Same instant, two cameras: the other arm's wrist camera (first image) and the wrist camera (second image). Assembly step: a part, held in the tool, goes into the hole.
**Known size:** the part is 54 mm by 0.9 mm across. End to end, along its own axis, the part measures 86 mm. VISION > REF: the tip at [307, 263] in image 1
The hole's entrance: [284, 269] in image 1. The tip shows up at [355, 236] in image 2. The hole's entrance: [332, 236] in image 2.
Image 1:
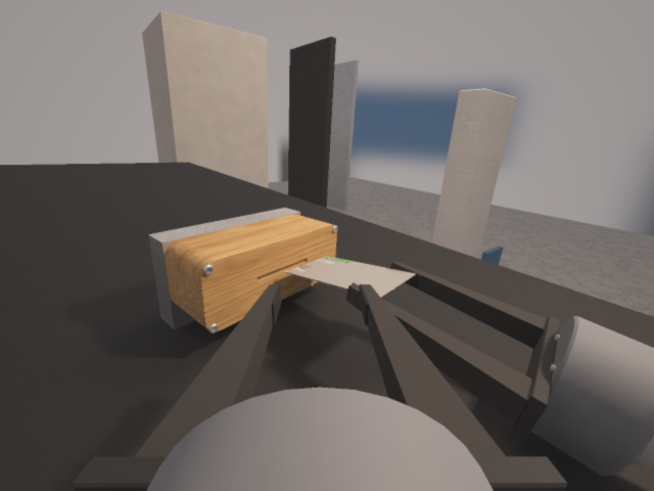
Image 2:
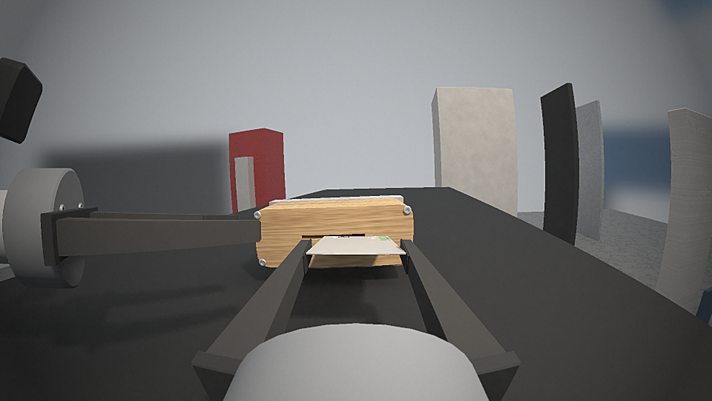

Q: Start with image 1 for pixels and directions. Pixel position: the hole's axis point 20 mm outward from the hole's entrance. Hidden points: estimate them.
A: [301, 276]

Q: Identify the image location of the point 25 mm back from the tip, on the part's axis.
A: [329, 268]

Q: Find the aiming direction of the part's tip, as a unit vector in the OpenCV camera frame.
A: [-0.76, -0.12, 0.64]

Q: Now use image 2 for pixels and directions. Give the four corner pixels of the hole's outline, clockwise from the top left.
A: [301, 235], [364, 234], [364, 237], [301, 239]

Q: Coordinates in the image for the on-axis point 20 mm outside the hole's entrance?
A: [330, 242]

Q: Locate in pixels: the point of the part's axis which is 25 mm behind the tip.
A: [355, 240]

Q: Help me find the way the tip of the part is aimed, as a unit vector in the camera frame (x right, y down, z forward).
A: [0.00, 0.03, 1.00]

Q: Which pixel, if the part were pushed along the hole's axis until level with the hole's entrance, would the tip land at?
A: [355, 234]

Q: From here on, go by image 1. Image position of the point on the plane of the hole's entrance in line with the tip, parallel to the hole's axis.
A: [301, 261]

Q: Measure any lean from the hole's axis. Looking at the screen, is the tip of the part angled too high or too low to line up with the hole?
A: Too low

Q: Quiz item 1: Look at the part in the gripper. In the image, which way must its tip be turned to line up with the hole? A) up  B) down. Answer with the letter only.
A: A

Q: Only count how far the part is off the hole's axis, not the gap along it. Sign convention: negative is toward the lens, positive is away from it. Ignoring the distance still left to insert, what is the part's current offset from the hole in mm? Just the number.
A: 17

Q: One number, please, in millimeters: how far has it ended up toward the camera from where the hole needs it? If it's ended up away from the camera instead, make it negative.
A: -17 mm

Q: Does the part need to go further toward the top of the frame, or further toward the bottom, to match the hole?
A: Further toward the bottom

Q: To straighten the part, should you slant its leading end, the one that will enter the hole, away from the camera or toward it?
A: toward

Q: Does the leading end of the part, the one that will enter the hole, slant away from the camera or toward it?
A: away

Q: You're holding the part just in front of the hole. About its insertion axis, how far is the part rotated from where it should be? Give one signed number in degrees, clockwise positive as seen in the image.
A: +2°

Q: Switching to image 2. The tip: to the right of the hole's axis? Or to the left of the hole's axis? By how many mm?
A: 20 mm right

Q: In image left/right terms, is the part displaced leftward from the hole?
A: No
